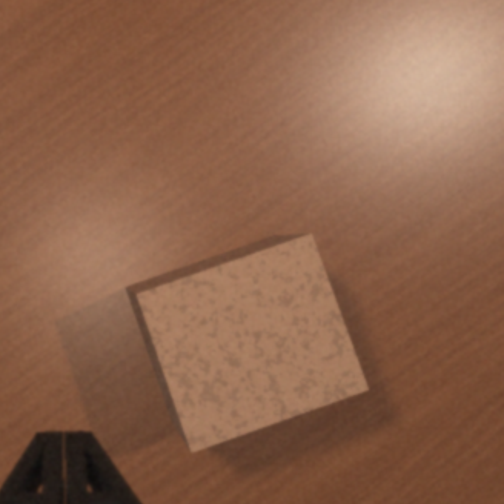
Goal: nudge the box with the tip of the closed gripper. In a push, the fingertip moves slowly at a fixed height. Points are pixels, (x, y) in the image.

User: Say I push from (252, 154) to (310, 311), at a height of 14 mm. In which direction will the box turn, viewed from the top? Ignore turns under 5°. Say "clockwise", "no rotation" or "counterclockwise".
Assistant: clockwise
